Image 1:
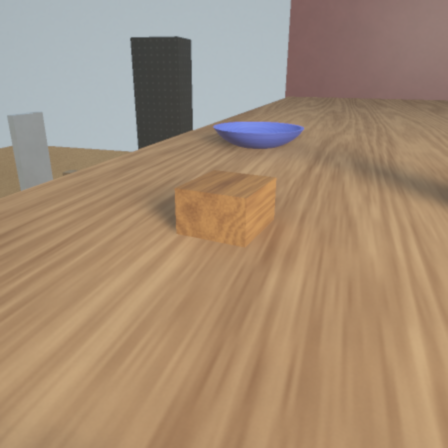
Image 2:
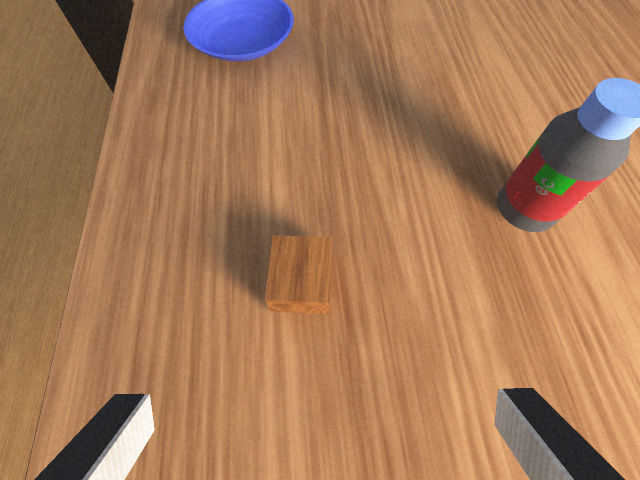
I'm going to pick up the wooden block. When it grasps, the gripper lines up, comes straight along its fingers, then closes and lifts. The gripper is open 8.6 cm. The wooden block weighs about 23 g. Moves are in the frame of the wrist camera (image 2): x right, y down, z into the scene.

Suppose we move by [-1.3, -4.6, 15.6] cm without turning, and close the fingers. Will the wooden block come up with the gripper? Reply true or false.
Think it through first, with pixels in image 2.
Open fingertips: [238, 236] and [366, 234]
Their height above the table: 1.1 cm
Way in: clear.
The fingers overlap it by 2.1 cm from their tips.
Width at the pads: 3.7 cm
Once gripped, the pads press on it head-on.
Weight: about 23 g
Center of mass: [301, 274]
The pads can hold that.
Answer: true

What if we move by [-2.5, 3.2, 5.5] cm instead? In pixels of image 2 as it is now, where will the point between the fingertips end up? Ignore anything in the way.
[259, 427]

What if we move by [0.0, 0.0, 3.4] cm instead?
[322, 363]

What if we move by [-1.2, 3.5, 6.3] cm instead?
[295, 422]

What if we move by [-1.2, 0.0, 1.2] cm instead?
[282, 390]

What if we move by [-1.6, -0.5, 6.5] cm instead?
[284, 327]

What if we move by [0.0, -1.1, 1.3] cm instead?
[323, 351]

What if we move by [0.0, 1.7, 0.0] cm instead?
[323, 477]

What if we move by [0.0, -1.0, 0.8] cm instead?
[323, 358]
